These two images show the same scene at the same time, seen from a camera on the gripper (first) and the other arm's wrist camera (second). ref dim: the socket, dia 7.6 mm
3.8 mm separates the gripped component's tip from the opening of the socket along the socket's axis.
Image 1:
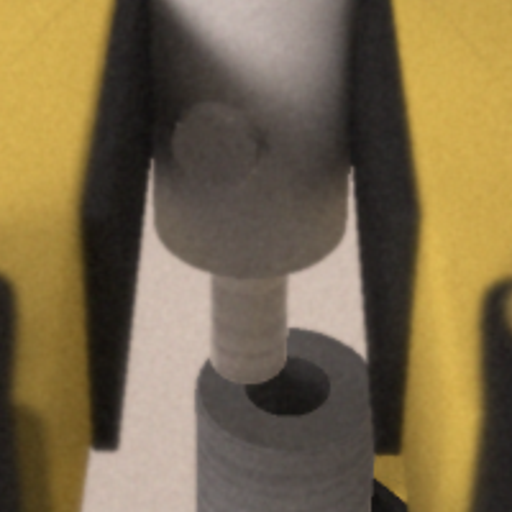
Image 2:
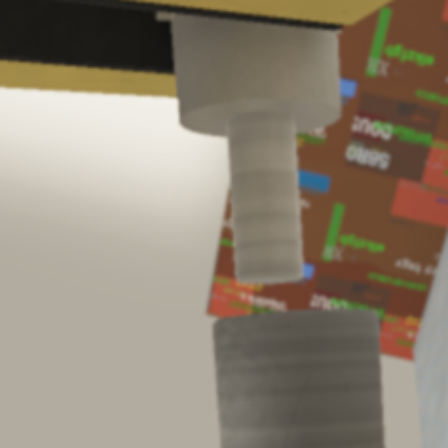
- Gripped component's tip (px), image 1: [248, 358]
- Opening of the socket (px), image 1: [287, 385]
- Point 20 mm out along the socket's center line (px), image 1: [293, 201]
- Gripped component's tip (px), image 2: [269, 280]
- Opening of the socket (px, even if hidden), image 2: [295, 316]
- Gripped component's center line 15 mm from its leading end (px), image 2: [260, 120]
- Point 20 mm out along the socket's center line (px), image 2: [282, 98]
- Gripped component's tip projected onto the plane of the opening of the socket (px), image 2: [272, 319]
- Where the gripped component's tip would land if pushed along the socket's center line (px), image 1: [247, 391]
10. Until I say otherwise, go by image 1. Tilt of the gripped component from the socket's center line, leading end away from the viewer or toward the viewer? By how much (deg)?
0.0°
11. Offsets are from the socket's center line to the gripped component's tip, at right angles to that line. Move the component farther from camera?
Yes
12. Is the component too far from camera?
No
